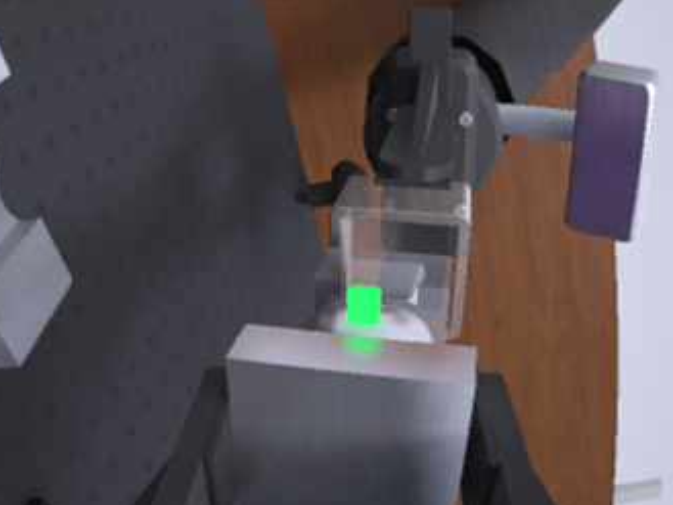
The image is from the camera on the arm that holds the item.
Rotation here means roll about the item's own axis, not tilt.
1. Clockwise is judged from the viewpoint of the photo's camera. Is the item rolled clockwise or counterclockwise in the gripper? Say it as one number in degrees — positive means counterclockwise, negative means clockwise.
0.0
